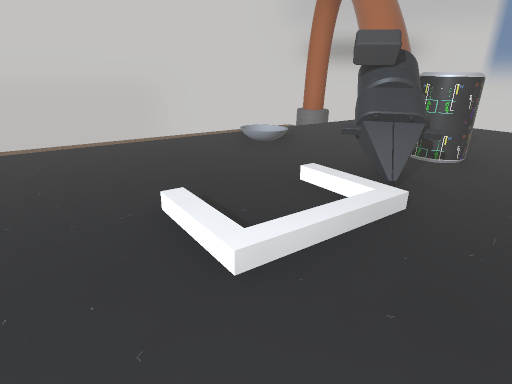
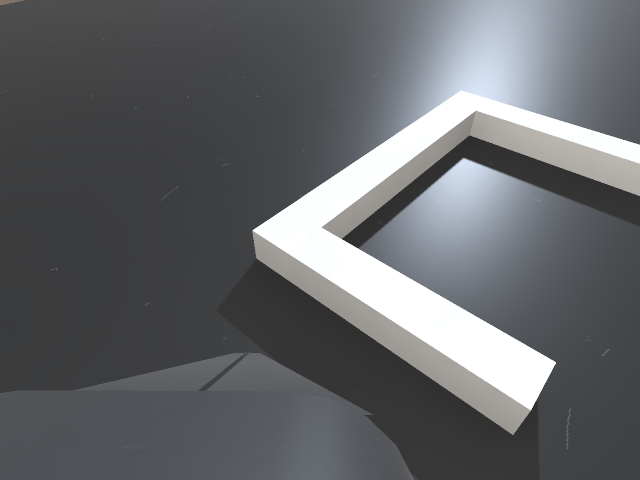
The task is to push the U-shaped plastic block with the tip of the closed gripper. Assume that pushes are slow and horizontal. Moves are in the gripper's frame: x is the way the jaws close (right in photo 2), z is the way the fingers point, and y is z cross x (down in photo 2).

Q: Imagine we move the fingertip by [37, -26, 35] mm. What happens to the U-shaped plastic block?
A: It slides along with almost no turn.
